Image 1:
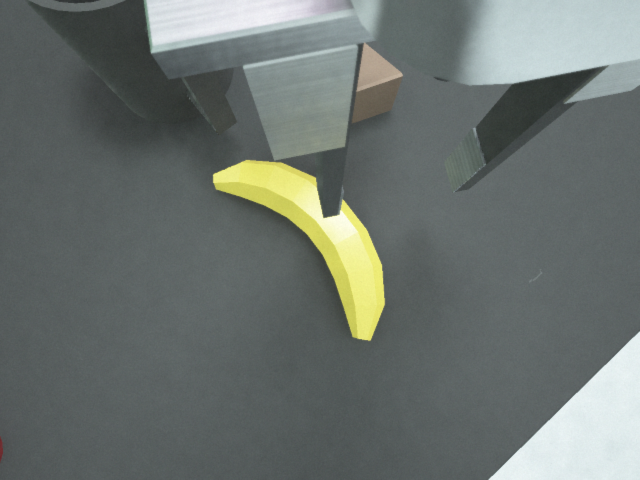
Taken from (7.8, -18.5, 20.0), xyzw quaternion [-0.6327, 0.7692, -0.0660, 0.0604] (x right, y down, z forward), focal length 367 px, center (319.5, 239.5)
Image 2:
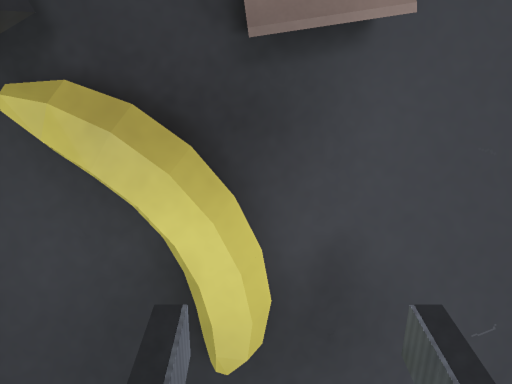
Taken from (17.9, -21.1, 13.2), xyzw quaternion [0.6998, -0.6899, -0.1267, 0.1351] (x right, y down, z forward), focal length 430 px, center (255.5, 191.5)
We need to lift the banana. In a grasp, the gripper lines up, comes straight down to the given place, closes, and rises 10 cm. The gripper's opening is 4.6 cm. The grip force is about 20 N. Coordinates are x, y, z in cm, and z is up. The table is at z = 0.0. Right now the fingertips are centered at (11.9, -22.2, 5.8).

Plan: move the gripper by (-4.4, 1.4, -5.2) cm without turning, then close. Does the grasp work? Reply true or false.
true

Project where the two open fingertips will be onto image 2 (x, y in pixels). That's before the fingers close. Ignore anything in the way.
(175, 334) and (302, 334)

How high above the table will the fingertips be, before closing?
0.6 cm

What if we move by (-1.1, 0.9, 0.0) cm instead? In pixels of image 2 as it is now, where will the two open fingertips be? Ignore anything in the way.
(149, 371) and (356, 371)

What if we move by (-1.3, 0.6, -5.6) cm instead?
(196, 254) and (329, 254)

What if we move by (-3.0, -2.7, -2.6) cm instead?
(295, 356) and (450, 356)

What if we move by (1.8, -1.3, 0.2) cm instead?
(251, 262) and (486, 262)

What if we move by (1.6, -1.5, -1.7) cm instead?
(261, 226) and (455, 227)
